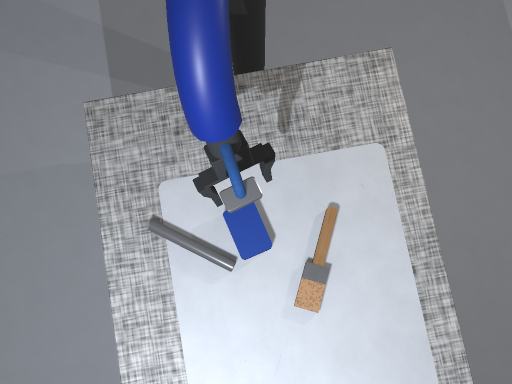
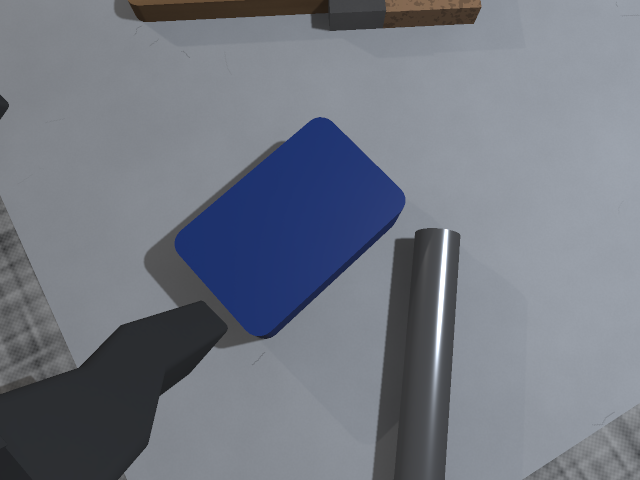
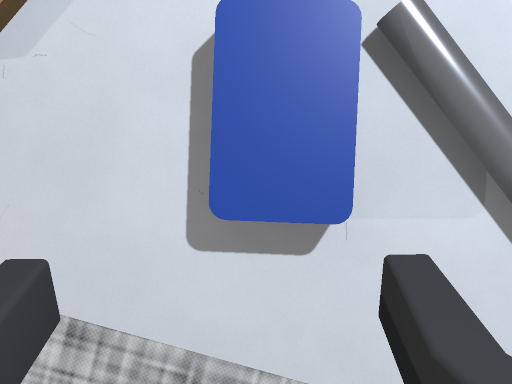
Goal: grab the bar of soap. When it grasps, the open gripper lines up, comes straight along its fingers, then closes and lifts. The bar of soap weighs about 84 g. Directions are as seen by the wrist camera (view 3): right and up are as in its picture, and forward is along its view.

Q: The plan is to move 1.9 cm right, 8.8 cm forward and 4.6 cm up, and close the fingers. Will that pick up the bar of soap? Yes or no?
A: Yes

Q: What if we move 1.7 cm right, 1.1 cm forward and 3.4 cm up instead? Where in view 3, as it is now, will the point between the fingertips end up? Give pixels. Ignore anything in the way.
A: [293, 137]

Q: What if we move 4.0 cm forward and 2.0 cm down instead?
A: [229, 329]
